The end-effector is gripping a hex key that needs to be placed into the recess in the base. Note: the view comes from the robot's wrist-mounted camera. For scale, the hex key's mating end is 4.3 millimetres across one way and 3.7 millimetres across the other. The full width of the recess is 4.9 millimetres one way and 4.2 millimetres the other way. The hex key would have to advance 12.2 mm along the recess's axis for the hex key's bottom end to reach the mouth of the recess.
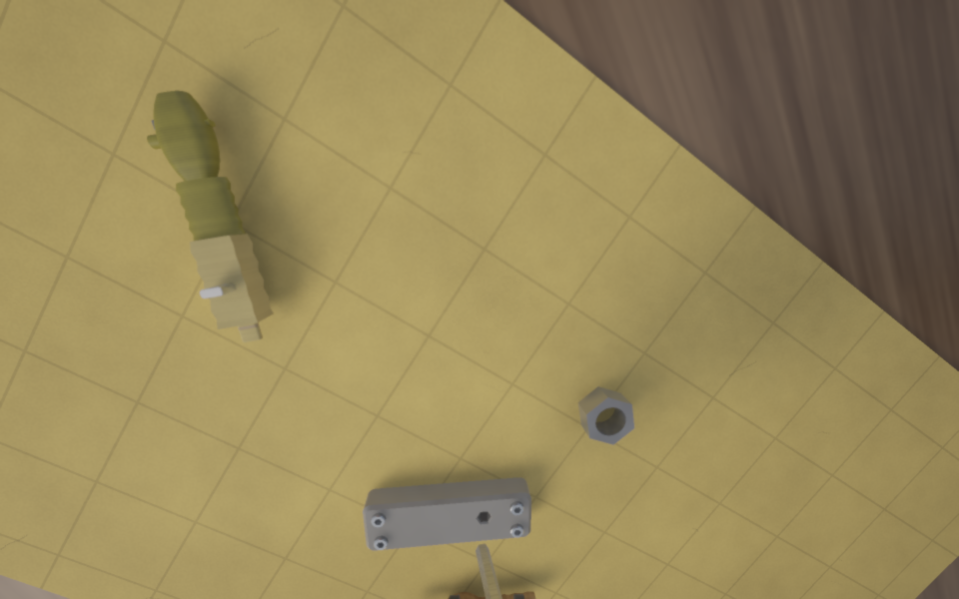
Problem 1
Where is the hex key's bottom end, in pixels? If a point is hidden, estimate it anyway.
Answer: (481,549)

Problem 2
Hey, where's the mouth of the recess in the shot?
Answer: (484,517)

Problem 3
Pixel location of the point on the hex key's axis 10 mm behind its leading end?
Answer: (488,574)

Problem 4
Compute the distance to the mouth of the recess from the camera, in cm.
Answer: 14.8 cm

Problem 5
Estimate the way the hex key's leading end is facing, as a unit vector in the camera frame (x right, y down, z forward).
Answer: [-0.17, -0.06, 0.98]

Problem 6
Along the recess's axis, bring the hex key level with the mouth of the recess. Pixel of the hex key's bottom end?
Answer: (478,517)

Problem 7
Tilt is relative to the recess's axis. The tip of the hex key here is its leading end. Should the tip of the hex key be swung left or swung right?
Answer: It should be swung right.

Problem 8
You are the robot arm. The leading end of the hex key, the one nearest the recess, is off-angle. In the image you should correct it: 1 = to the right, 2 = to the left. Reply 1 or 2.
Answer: 1

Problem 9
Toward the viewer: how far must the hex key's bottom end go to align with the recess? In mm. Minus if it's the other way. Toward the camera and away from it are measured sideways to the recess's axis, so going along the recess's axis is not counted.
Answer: 0

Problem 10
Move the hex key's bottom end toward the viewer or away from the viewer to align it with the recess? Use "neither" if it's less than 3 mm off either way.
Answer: neither

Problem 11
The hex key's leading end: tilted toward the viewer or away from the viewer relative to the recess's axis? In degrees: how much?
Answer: 9° away

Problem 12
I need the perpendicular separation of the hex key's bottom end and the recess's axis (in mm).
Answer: 2
